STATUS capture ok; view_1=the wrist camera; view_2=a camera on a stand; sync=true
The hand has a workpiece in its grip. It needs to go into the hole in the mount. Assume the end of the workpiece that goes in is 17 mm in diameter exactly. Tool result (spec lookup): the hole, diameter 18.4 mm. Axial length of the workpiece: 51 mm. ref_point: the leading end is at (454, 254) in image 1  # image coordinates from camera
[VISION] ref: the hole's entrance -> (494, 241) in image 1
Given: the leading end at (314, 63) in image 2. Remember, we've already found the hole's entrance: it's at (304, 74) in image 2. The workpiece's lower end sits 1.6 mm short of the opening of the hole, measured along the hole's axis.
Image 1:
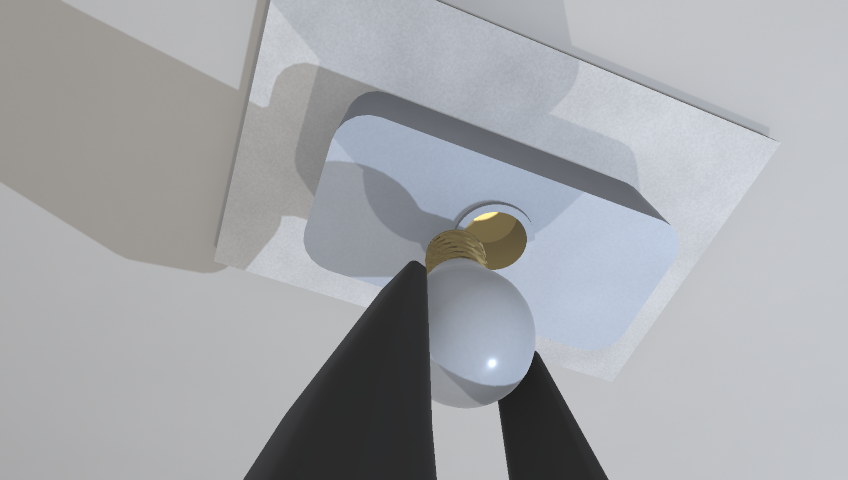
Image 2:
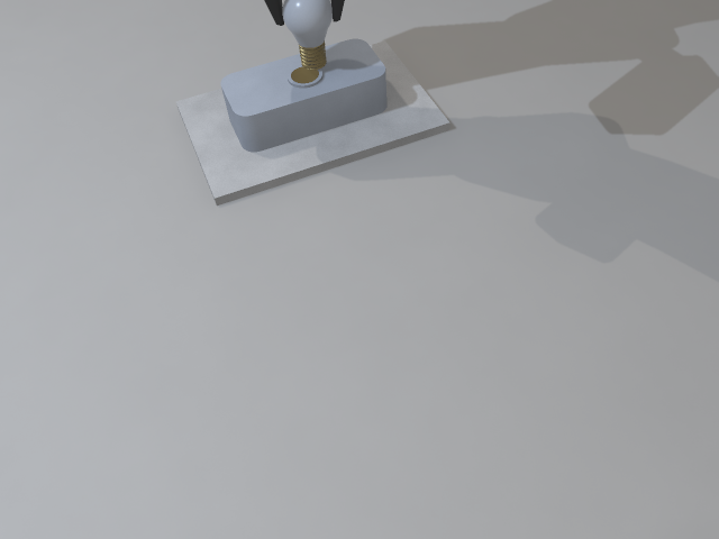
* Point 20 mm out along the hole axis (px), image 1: (503, 279)
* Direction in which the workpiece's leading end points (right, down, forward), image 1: [0.00, -0.46, 0.89]
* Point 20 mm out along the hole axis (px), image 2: (301, 47)
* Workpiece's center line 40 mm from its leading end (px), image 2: (306, 6)
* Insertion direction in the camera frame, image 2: [0.06, 0.63, 0.77]
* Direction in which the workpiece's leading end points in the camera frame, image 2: [0.06, 0.63, 0.77]
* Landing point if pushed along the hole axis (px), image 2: (314, 65)
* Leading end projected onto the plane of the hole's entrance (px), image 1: (454, 252)
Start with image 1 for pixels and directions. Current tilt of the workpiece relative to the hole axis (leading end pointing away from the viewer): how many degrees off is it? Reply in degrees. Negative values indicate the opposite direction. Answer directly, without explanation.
0
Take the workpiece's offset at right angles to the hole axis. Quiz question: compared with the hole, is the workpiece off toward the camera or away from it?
Away from it
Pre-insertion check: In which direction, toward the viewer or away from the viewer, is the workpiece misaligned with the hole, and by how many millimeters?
Away from the viewer, 0.9 mm
